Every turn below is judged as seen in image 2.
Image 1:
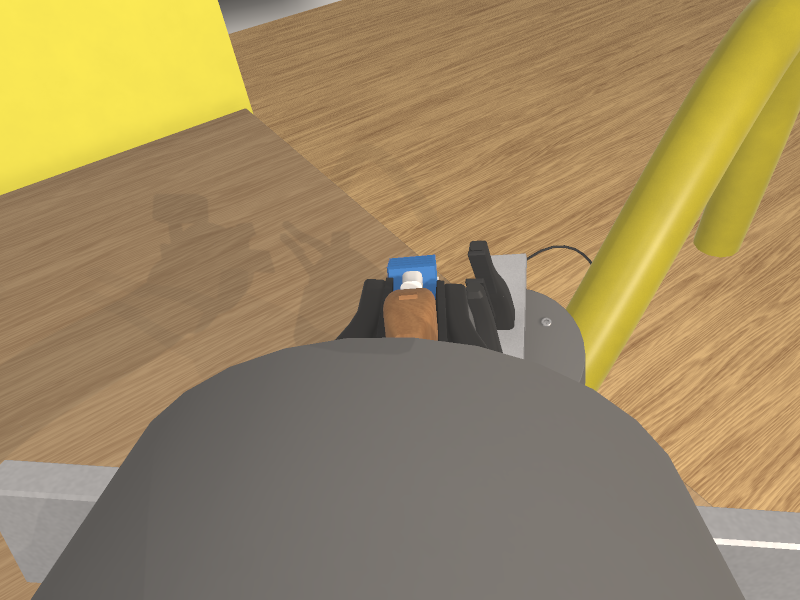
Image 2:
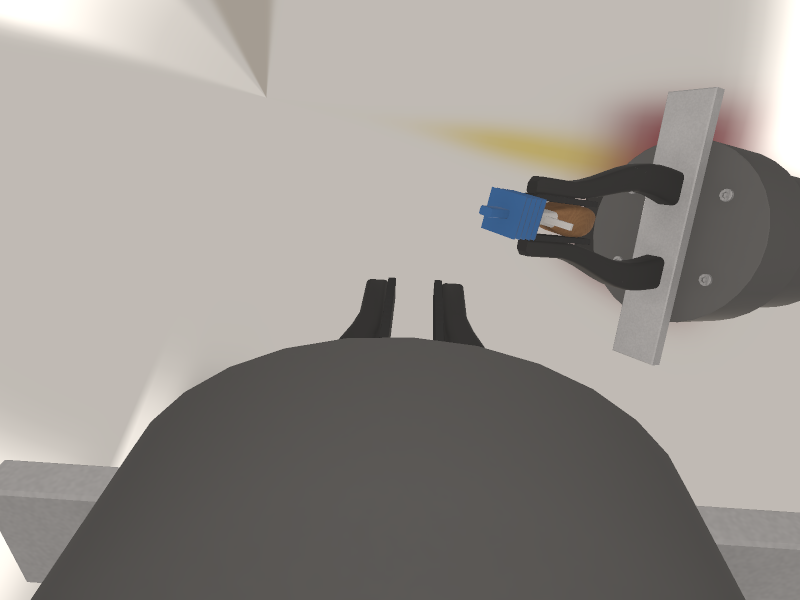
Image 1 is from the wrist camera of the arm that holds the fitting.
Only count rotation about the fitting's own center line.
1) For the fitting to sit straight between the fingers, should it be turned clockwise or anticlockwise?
anticlockwise
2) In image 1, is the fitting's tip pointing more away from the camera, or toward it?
away
